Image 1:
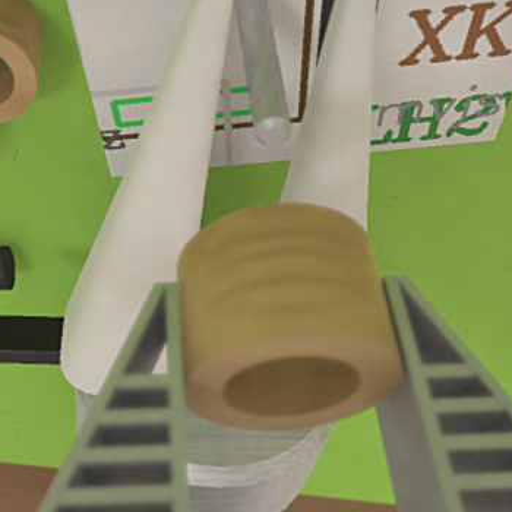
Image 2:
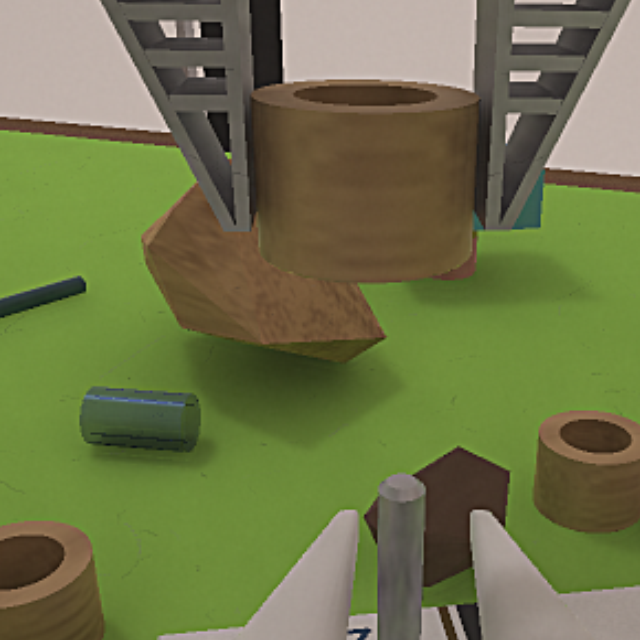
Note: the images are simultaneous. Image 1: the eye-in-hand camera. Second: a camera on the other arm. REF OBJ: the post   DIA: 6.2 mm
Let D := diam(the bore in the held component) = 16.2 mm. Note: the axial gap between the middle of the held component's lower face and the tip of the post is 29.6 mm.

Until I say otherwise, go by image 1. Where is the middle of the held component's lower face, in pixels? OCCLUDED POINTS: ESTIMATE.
(272, 264)

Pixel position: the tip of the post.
(274, 136)

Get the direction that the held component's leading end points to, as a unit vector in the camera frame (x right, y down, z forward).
[-0.04, -0.82, 0.57]

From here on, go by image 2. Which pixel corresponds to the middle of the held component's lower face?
(366, 249)

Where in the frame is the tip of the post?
(401, 481)

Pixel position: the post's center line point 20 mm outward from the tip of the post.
(404, 339)

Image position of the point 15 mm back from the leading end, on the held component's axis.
(365, 121)

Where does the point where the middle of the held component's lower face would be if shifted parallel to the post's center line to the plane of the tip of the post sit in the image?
(366, 461)

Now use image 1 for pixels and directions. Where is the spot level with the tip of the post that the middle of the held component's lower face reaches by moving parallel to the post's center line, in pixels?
(250, 112)

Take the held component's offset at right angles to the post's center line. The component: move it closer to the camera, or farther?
Farther

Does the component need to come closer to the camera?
No.

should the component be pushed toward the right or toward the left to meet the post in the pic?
toward the right

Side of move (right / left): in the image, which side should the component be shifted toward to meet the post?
Right
